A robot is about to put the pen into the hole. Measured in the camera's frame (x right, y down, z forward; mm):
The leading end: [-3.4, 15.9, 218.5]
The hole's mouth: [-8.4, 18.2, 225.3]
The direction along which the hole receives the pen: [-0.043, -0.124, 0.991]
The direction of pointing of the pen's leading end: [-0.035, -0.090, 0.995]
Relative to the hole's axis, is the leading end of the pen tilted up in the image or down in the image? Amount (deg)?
down, 2 degrees

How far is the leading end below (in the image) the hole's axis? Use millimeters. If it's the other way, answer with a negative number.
-3.2

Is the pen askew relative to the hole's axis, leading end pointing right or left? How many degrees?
0 degrees

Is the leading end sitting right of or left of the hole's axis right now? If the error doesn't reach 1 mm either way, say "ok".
right
